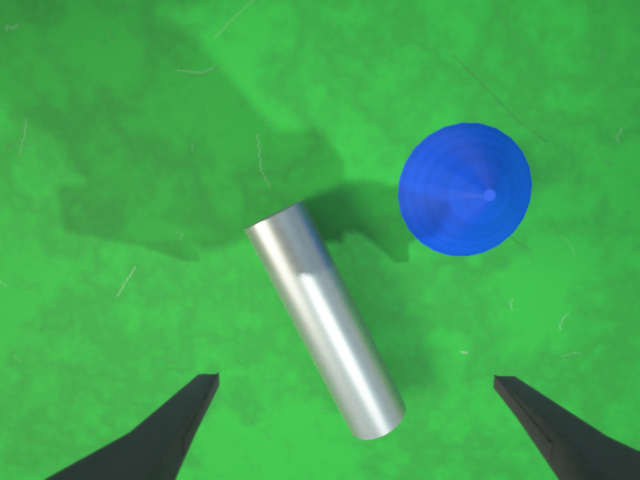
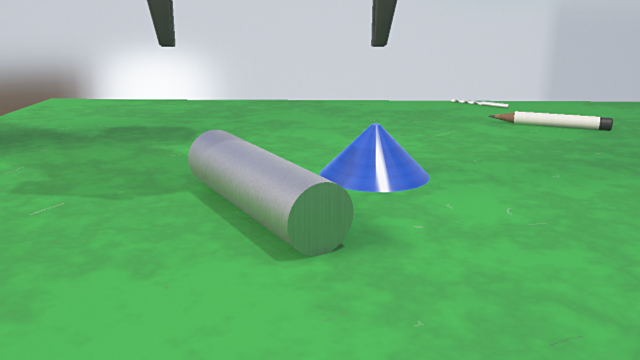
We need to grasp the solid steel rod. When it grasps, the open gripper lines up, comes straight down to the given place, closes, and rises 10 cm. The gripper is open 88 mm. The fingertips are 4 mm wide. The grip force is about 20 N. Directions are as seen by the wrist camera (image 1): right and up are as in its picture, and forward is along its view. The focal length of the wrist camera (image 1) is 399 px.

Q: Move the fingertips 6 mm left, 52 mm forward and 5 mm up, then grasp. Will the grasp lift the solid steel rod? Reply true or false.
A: false
